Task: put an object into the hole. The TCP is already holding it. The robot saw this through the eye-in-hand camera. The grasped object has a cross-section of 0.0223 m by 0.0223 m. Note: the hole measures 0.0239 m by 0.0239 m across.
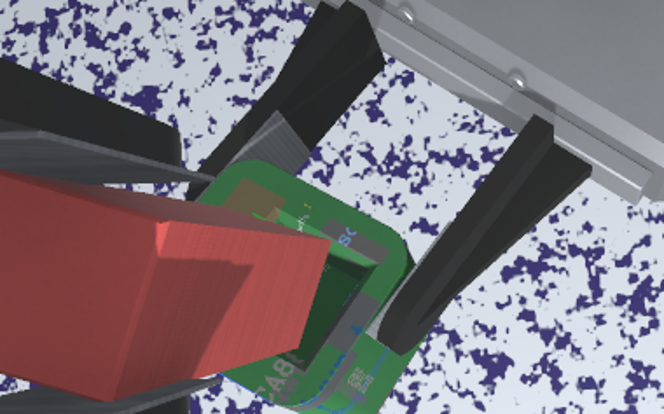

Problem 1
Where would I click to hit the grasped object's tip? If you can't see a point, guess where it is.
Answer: (261, 277)
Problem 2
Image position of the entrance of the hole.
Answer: (289, 286)
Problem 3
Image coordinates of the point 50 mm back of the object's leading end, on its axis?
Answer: (83, 283)
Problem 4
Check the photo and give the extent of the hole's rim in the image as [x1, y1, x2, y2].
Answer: [208, 217, 366, 359]
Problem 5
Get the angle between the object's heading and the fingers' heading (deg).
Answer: 0°
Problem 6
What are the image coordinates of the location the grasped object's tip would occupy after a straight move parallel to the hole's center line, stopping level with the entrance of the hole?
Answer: (286, 296)
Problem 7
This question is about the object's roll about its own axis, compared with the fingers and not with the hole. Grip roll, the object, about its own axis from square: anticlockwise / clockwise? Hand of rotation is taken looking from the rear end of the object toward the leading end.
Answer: Clockwise
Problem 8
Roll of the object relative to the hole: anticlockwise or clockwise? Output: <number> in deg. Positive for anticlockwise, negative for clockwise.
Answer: 12
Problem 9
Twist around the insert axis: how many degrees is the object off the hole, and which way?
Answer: 12°, counterclockwise
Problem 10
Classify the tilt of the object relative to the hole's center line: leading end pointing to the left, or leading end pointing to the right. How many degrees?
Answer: Right, 1°
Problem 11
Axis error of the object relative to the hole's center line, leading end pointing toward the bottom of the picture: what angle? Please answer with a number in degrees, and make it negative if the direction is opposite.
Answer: -19
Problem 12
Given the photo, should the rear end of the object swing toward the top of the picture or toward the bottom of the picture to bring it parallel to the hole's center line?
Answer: Up
